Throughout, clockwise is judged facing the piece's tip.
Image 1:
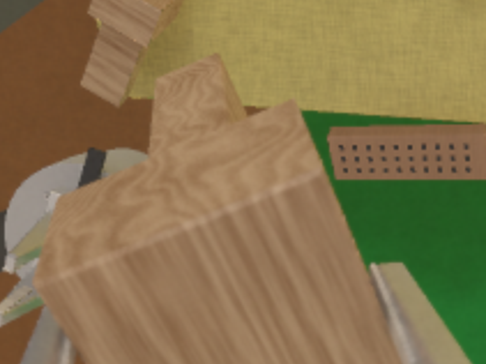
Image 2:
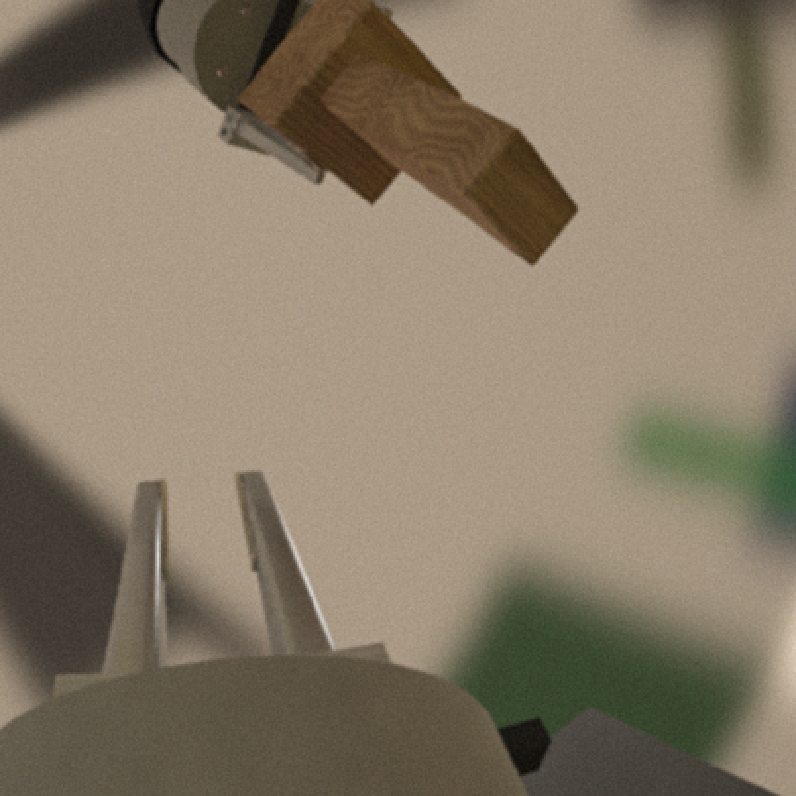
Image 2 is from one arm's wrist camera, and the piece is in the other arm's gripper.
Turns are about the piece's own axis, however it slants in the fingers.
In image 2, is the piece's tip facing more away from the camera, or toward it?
Toward

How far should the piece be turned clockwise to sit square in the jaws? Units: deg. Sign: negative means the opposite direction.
-18.8

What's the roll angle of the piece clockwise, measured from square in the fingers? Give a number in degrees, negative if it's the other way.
18.8
